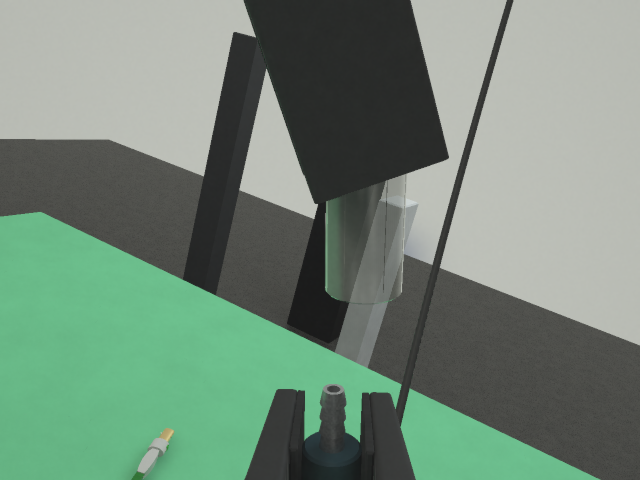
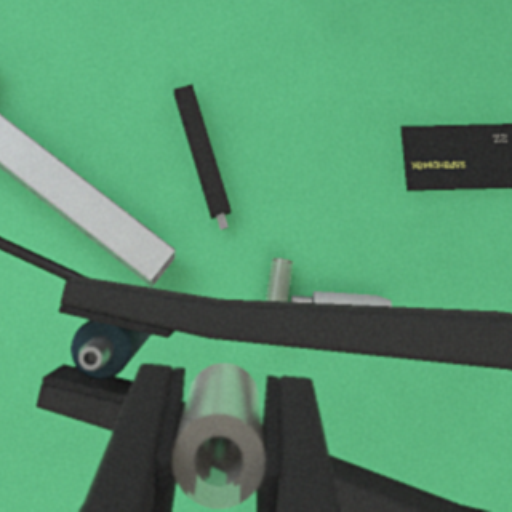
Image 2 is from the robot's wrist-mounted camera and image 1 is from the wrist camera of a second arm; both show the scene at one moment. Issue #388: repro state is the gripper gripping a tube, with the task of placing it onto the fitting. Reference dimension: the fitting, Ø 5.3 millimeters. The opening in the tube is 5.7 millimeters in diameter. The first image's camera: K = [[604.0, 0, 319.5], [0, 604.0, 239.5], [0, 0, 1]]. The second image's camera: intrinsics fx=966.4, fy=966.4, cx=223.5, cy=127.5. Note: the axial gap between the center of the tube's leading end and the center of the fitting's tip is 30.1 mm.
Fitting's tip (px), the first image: (333, 389)
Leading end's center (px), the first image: (363, 290)
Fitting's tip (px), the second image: (90, 358)
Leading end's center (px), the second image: (223, 398)
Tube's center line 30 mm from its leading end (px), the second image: (219, 447)
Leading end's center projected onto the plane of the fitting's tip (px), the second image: (227, 368)
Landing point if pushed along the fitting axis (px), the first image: (355, 472)

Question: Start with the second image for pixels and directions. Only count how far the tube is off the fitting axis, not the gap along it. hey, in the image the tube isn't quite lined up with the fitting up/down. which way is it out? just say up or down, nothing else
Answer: down

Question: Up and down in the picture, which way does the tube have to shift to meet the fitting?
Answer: Up

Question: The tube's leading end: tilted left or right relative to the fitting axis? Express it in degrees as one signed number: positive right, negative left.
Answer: -0.2

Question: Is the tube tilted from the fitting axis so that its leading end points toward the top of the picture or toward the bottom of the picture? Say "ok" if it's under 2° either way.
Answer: ok

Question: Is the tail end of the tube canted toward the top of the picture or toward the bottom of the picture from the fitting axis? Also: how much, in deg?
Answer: Down, 0.9°

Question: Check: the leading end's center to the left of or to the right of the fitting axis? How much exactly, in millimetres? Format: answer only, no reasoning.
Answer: Right, 25.2 mm

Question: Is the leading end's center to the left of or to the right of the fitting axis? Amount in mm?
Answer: Right, 25.2 mm

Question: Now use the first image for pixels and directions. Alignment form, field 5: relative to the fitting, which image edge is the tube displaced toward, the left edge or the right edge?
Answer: Right edge
